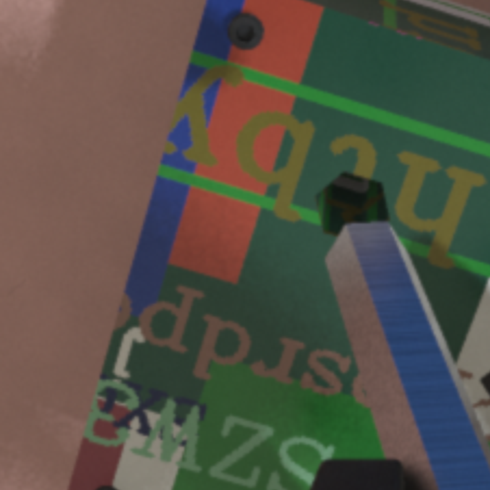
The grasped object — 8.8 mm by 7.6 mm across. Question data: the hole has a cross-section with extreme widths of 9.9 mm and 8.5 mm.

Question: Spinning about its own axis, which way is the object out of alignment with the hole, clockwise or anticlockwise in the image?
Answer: It's out anticlockwise.

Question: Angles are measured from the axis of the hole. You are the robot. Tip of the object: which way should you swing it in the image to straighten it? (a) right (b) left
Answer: a

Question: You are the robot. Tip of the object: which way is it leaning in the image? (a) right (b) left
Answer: b

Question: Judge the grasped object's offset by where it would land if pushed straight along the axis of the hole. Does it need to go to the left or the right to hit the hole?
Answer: left

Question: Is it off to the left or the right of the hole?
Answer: right

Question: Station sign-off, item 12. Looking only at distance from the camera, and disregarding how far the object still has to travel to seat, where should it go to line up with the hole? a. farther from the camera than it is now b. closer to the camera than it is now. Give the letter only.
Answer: a

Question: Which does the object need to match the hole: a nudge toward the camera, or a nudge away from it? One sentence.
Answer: It needs a nudge away from the camera.

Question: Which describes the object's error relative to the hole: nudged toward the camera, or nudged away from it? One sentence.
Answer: It's nudged toward the camera.

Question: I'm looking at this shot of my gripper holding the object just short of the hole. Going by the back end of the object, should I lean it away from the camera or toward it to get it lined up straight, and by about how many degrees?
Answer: Toward the camera, 3°
